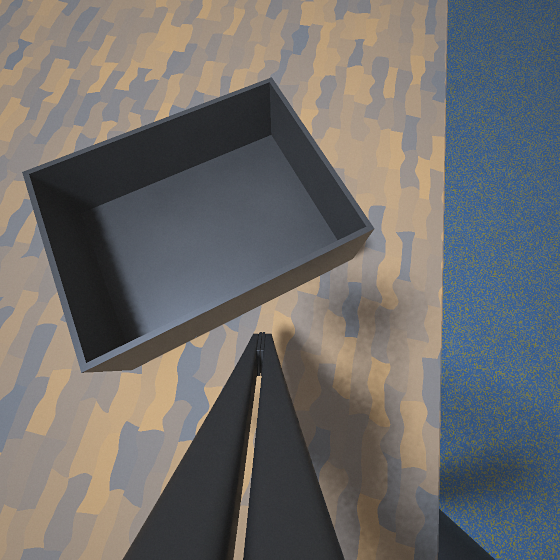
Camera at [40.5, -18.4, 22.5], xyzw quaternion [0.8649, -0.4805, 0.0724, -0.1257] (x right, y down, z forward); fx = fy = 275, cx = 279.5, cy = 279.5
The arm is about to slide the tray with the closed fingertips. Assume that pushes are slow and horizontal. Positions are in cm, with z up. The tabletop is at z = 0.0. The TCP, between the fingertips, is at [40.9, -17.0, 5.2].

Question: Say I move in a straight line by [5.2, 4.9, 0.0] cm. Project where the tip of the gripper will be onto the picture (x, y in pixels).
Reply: [244, 239]

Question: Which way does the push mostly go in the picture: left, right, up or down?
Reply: up

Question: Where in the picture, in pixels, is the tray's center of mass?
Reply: [206, 225]

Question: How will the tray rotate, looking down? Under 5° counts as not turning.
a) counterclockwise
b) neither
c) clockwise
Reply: a

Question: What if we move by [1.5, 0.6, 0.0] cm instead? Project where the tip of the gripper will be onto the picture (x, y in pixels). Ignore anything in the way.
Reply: [267, 317]

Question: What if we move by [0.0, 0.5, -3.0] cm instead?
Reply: [259, 343]
